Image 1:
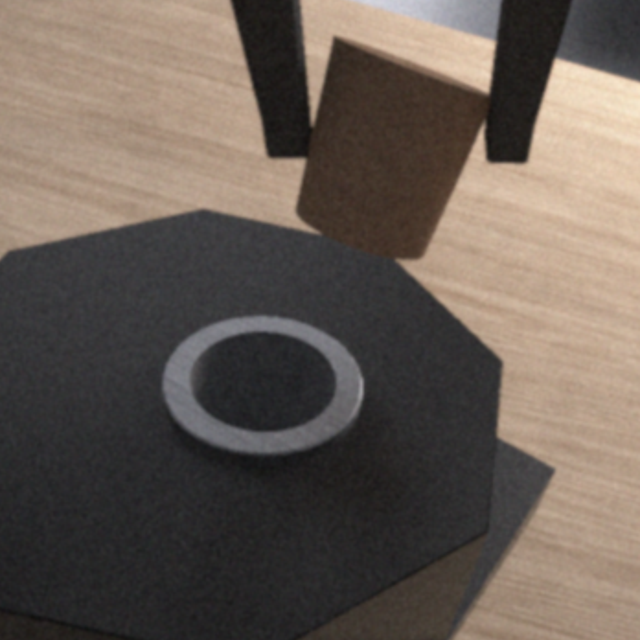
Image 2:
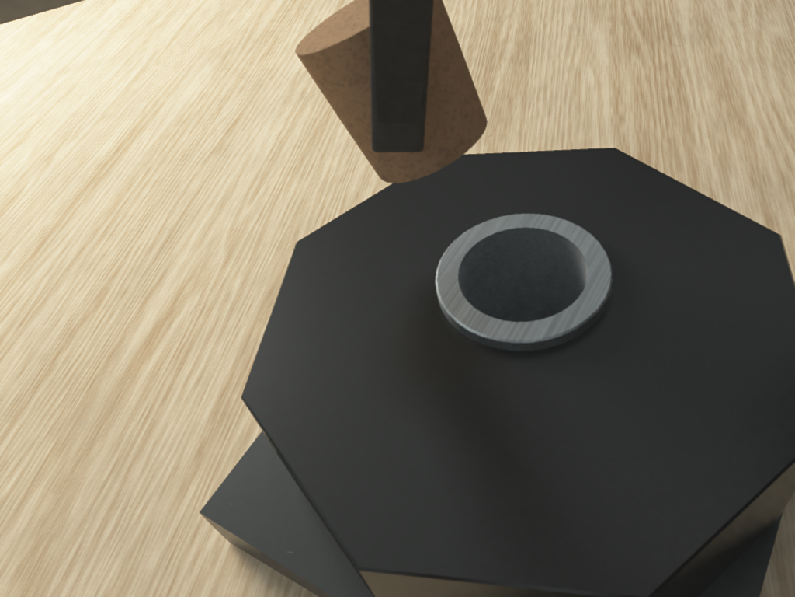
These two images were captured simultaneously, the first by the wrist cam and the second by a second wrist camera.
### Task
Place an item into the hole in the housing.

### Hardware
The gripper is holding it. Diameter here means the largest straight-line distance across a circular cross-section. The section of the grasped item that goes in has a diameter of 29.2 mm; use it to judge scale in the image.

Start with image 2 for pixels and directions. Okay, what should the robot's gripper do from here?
Tilt the item's tail end 17.4° right and 11.9° towards the camera, pivoting on its leading end. Move the item 17 mm right and 16 mm towards the camera. Then slide it straight in.
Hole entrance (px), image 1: [264, 378]
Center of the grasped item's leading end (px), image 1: [361, 231]
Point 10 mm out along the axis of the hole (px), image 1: [265, 342]
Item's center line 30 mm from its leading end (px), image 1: [411, 77]
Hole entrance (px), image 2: [521, 271]
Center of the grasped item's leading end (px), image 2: [431, 146]
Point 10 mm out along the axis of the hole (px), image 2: [519, 241]
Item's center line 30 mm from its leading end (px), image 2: [366, 20]
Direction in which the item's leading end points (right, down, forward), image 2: [0.46, 0.72, 0.52]
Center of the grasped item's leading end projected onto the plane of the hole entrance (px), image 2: [446, 233]
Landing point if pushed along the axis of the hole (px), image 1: [347, 334]
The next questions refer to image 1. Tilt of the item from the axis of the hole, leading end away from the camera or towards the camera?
Towards
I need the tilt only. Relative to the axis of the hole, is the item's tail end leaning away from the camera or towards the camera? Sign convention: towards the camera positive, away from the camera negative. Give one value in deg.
-17.4
